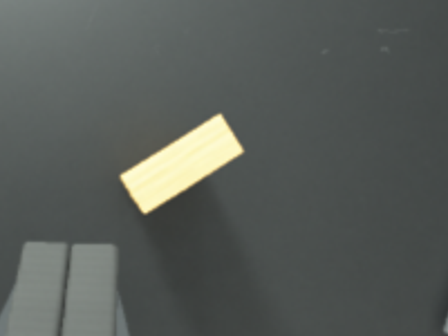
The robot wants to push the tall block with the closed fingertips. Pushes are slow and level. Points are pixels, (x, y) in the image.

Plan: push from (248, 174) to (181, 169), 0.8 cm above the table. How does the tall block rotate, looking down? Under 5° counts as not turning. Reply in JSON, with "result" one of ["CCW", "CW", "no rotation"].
{"result": "CCW"}
